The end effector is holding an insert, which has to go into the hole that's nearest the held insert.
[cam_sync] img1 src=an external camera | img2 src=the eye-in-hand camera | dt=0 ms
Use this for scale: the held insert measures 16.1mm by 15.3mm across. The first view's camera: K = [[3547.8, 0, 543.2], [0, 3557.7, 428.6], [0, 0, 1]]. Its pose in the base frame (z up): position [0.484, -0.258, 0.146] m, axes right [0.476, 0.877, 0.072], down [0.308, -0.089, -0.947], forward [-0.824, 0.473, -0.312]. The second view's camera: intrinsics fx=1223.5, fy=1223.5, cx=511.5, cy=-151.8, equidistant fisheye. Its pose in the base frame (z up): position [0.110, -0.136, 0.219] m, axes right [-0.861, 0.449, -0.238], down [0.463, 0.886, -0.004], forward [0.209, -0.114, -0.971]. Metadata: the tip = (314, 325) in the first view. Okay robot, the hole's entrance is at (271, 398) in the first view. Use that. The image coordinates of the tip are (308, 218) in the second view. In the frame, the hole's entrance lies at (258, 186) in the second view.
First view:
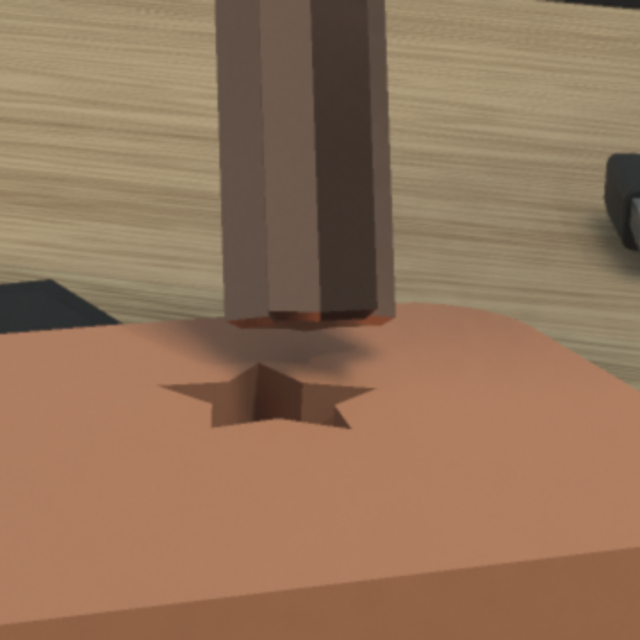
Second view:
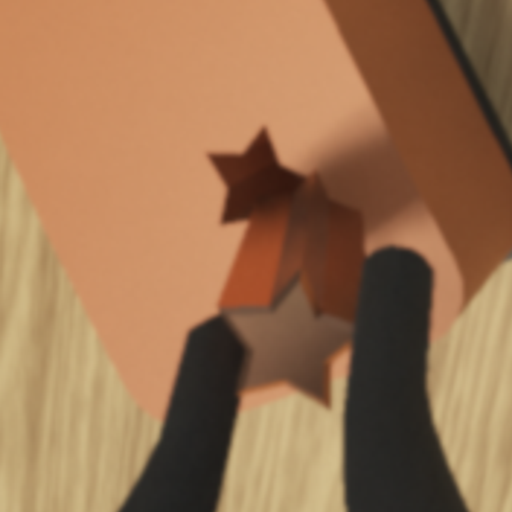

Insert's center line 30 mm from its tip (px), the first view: (303, 2)
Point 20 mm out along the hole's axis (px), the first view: (282, 182)
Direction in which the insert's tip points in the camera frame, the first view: [0.04, 1.00, -0.06]
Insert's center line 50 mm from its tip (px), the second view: (296, 305)
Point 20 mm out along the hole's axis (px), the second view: (199, 220)
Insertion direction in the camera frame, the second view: [0.24, 0.00, 0.97]
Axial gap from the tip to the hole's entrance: 4.0 mm
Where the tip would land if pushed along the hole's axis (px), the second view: (318, 211)
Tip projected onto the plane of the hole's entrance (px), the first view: (312, 366)
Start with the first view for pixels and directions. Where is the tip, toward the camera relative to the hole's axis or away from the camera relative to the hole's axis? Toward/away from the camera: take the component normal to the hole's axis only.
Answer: Away
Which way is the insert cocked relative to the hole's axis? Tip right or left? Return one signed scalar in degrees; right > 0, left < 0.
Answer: 5
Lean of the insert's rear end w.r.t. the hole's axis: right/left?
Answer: Left
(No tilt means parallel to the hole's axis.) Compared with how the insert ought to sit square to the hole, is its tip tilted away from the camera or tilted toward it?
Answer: Toward it
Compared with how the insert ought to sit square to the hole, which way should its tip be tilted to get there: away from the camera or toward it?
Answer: Away from the camera
